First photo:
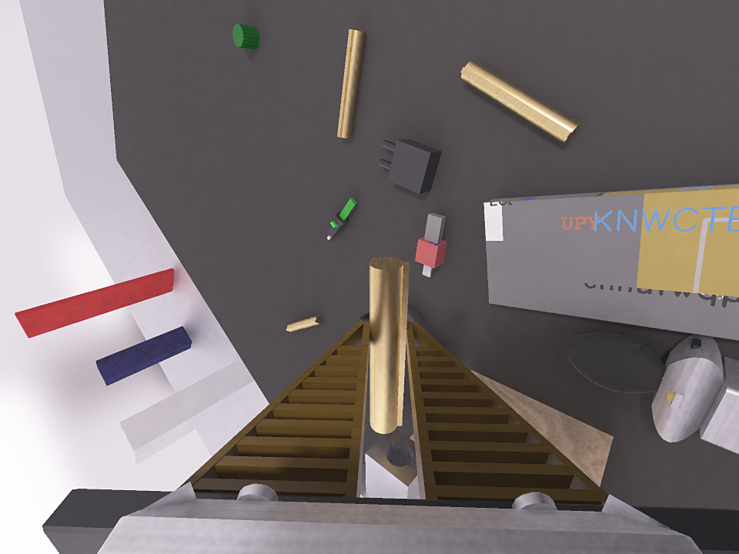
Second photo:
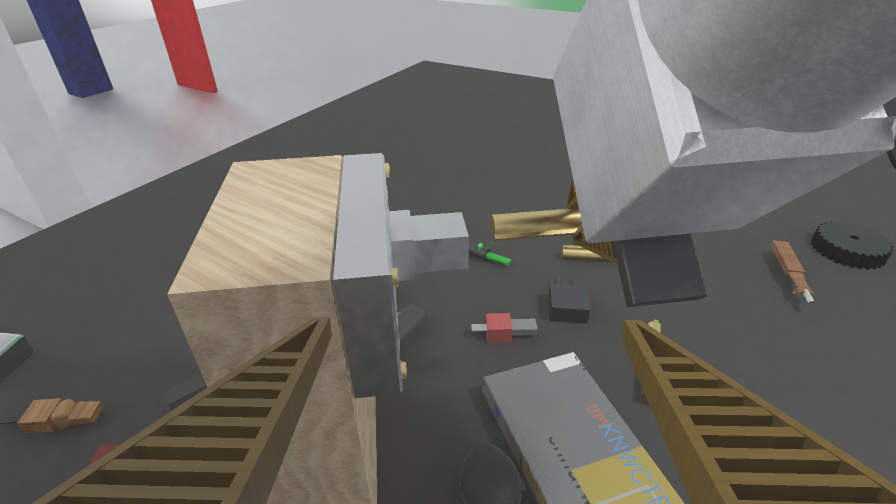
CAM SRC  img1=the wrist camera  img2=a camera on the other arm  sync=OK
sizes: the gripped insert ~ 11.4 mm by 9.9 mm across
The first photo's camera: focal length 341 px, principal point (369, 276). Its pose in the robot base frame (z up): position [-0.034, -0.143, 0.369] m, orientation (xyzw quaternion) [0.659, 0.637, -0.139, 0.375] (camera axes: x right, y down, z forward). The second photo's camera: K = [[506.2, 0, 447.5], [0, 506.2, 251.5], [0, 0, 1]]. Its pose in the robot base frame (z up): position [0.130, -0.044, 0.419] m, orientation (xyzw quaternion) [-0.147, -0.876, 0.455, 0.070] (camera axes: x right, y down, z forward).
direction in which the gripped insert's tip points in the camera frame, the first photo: [0.01, 0.91, 0.42]
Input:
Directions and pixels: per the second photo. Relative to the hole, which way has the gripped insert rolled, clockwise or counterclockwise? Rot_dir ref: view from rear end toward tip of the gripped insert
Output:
counterclockwise
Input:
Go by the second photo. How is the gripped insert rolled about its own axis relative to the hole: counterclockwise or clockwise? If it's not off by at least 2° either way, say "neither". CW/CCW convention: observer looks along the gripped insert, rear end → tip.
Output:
counterclockwise
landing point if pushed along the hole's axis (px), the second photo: (462, 228)
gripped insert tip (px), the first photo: (383, 422)
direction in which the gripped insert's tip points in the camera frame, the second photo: [-0.99, 0.08, -0.10]
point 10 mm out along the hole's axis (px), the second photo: (487, 237)
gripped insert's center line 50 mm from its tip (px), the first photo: (385, 300)
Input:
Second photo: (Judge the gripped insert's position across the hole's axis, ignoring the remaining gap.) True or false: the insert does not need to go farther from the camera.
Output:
True
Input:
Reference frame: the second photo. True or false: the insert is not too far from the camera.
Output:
False
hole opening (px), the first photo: (399, 453)
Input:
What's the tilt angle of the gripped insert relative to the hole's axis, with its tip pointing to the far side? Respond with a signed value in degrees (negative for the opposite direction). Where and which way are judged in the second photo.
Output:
0.0
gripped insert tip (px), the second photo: (492, 225)
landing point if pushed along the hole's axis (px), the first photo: (383, 448)
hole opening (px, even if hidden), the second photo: (464, 239)
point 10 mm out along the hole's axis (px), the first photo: (400, 434)
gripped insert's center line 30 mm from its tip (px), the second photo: (558, 220)
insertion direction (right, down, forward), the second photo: [-0.99, 0.08, -0.10]
